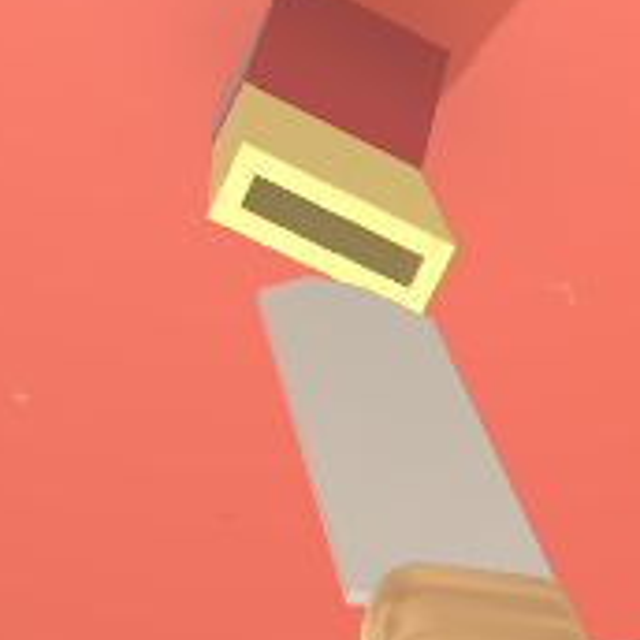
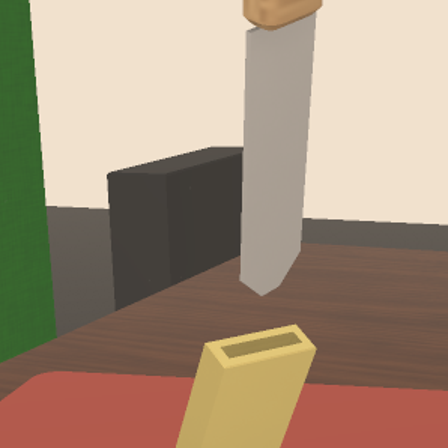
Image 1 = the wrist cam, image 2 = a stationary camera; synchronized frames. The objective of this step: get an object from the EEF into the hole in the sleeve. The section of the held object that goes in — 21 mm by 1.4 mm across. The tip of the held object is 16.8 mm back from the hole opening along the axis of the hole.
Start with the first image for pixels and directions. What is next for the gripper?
Swing the object's rear end 6° to the left and 11° toward the top of the picture, pivoting on its tip. Roll it 13° clockwise, as seen from its rear end. Shift the object 3 mm toward the top of the picture. Then push it straight in.

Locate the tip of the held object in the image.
[335, 283]

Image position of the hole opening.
[333, 232]

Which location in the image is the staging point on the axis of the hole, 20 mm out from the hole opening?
[340, 265]

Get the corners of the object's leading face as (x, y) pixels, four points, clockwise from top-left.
[309, 275], [362, 285], [361, 290], [308, 281]

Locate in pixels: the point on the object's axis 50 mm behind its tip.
[411, 481]

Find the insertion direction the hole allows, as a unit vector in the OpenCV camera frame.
[-0.20, -0.29, 0.94]

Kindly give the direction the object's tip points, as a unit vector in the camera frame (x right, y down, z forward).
[-0.29, -0.45, 0.84]

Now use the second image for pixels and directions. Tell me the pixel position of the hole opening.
[261, 344]

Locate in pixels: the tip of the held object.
[269, 290]

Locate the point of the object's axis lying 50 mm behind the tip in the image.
[277, 117]

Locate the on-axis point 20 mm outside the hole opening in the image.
[280, 287]

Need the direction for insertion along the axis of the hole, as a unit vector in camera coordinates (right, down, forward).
[-0.20, 0.72, 0.66]

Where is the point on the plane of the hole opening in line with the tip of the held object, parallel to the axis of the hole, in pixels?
[254, 338]

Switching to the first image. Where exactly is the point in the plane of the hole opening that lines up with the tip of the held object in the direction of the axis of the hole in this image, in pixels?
[329, 254]
